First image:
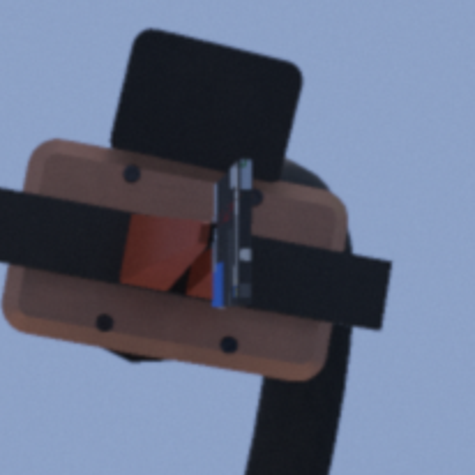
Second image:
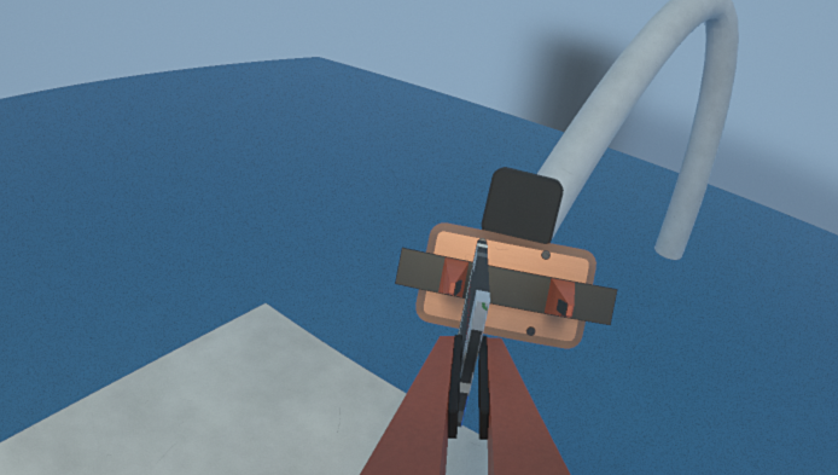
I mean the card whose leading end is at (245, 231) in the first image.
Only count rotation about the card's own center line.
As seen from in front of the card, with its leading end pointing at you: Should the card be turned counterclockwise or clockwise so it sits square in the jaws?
clockwise
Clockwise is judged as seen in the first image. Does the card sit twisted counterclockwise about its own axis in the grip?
yes
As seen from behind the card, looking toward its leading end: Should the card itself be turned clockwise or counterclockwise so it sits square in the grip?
counterclockwise
